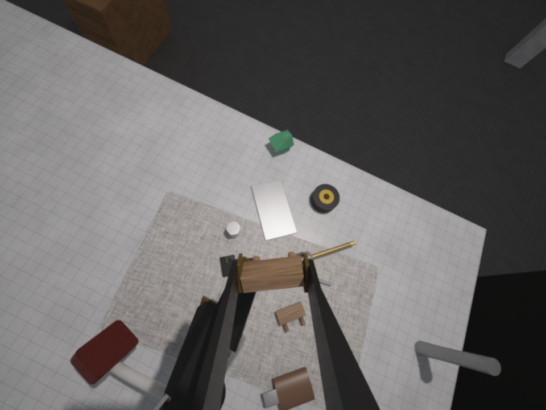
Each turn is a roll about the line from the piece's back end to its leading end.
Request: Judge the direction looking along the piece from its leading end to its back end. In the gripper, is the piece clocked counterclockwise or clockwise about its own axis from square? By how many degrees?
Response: 8.8° clockwise
